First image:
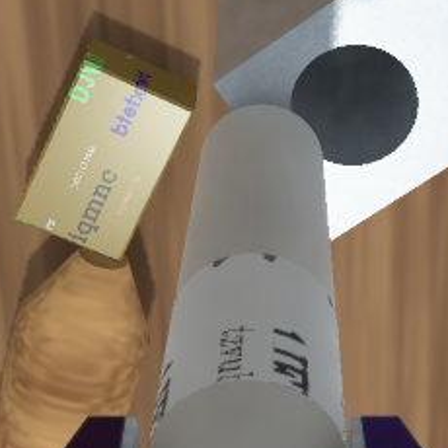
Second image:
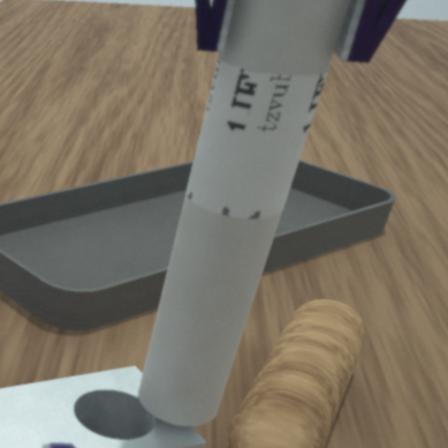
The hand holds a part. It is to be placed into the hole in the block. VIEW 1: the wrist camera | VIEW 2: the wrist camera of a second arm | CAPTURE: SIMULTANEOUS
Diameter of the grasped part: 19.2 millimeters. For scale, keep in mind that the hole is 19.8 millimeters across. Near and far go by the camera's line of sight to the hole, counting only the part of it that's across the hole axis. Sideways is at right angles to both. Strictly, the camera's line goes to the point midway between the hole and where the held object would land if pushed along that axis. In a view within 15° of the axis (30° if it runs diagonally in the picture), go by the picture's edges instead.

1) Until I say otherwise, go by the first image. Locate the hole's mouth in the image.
(354, 106)
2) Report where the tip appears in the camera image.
(261, 160)
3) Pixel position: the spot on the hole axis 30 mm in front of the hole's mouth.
(371, 183)
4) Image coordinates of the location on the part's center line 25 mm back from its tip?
(258, 224)
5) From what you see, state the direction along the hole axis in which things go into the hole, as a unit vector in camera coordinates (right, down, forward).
[0.00, -0.42, 0.91]
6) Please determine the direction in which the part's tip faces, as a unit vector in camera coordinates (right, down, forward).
[0.03, -0.39, 0.92]
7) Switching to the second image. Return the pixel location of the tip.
(176, 403)
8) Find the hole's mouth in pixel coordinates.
(114, 413)
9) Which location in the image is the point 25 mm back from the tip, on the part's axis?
(200, 319)
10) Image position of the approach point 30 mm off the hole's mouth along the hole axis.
(133, 307)
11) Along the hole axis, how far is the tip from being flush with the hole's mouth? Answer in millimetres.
0 mm
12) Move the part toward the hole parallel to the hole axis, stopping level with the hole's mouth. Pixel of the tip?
(176, 405)
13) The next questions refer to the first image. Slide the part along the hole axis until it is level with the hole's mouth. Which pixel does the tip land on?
(261, 159)
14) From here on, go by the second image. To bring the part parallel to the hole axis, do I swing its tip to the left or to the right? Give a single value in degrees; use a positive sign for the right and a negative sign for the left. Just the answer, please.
1.6
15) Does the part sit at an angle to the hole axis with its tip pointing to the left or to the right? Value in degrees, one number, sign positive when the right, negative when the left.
-1.6
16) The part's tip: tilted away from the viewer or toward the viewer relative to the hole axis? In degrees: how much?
away, 1.6°
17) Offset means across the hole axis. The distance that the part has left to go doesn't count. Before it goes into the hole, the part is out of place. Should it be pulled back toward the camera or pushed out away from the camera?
Pulled back
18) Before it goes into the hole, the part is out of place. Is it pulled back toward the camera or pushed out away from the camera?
Pushed out
